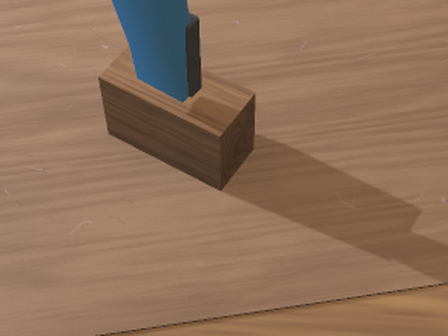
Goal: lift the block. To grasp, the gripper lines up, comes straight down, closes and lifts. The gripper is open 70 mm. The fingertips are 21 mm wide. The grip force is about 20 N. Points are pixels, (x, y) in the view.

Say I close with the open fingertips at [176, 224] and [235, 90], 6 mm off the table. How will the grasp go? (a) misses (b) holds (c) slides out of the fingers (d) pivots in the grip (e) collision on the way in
b
